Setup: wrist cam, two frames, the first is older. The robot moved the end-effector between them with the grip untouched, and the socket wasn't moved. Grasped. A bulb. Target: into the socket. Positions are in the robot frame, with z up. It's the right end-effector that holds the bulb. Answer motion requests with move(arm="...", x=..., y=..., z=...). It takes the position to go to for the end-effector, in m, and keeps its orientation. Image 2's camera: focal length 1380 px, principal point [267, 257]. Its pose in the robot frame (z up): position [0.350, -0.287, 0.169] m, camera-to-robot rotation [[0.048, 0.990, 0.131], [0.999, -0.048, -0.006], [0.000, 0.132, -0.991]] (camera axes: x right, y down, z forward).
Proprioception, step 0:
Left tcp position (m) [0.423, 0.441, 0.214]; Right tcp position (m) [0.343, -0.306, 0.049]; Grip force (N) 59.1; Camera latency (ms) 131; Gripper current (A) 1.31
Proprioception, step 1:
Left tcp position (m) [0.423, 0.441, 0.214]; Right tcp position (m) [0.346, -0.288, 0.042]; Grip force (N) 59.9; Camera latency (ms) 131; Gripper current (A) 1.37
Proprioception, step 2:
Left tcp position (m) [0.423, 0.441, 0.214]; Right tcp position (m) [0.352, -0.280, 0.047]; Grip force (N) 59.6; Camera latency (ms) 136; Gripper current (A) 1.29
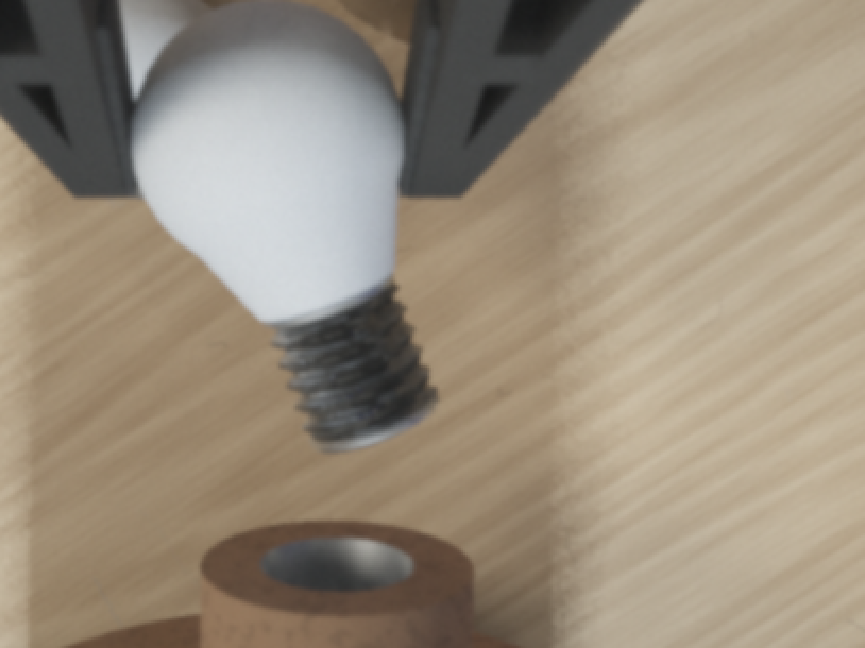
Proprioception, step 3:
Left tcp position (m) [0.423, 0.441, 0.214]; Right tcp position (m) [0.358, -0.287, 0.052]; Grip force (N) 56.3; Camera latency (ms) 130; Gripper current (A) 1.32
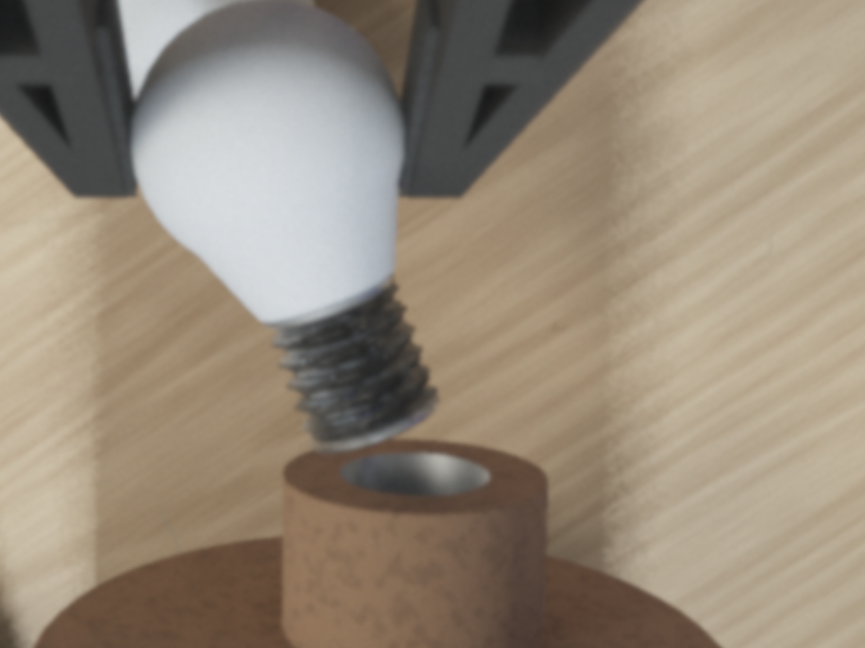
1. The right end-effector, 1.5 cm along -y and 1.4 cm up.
move(arm="right", x=0.358, y=-0.302, z=0.066)
